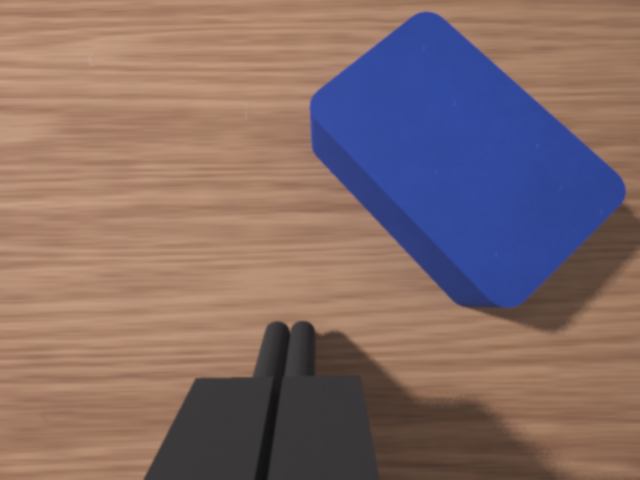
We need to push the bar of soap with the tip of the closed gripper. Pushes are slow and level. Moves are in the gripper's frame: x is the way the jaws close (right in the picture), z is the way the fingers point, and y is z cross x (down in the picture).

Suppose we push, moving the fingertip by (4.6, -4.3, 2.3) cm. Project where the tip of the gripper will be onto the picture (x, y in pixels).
(416, 202)

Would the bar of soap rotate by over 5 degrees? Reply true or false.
false

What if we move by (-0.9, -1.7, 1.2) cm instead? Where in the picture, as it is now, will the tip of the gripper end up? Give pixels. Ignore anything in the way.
(266, 281)
